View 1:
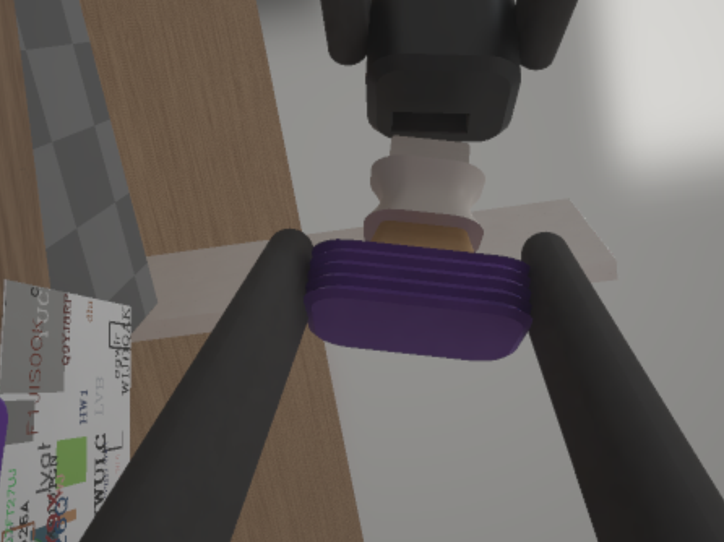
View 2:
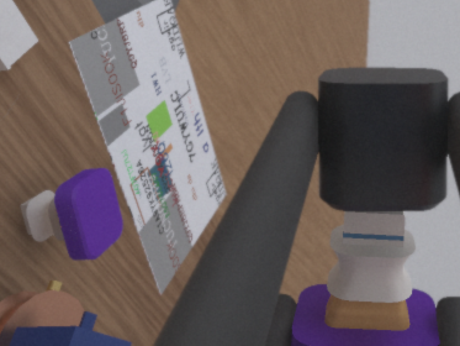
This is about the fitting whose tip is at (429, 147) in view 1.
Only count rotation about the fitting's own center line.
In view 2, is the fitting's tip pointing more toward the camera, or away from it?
toward
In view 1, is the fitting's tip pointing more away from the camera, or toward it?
away
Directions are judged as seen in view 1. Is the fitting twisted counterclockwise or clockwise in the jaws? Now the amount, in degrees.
clockwise, 4°
